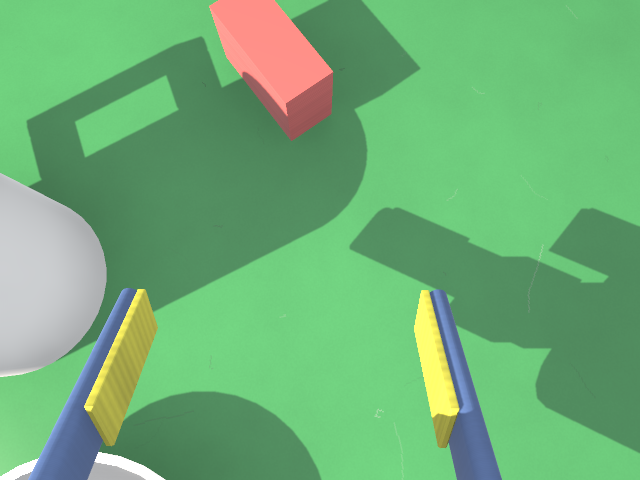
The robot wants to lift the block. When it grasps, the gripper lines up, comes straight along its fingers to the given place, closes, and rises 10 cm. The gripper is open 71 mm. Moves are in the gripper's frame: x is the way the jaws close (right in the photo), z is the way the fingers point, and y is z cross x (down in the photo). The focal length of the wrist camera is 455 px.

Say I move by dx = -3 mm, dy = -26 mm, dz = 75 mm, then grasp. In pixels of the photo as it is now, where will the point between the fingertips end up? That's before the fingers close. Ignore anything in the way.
[288, 106]

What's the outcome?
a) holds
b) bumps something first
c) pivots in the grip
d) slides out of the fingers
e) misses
d
